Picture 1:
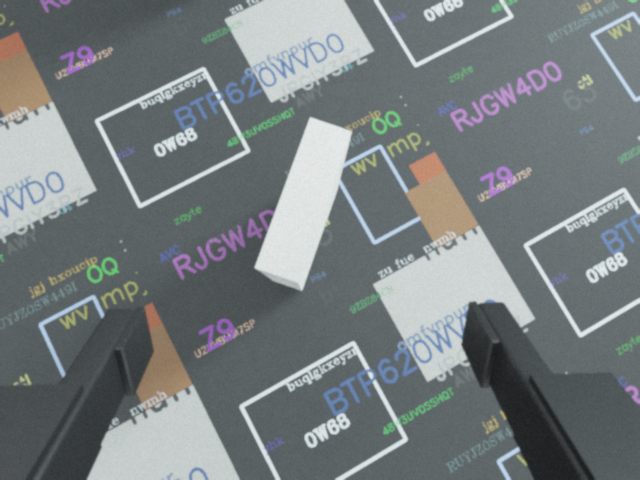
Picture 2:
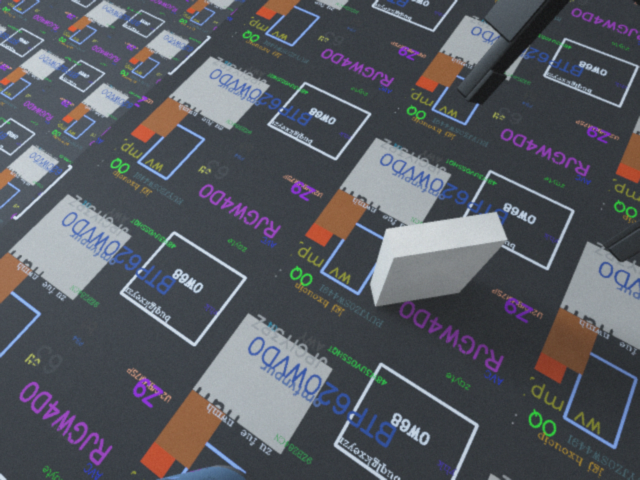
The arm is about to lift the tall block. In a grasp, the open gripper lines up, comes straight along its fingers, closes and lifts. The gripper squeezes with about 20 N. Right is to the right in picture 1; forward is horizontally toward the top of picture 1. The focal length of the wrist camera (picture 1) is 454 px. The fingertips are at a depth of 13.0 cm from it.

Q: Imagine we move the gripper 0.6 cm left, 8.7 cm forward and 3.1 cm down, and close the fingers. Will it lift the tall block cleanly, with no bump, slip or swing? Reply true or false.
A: false
